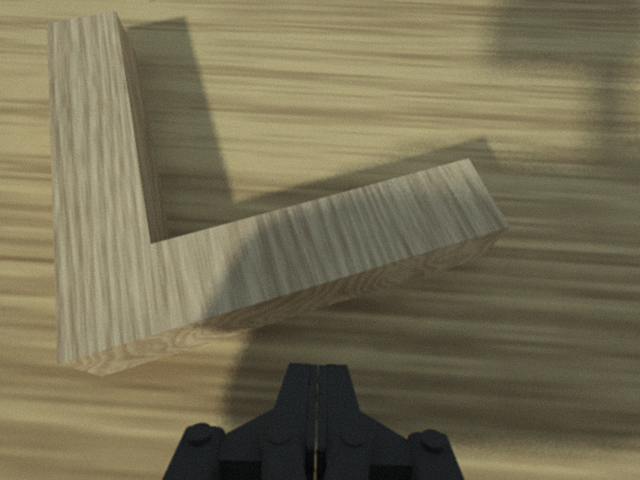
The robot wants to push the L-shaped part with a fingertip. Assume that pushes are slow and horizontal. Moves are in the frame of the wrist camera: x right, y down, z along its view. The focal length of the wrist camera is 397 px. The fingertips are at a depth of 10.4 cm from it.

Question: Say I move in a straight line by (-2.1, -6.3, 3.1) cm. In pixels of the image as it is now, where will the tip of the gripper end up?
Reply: (257, 169)

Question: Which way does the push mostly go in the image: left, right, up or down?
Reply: up

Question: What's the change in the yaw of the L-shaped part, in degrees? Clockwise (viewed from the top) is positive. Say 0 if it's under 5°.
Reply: -16
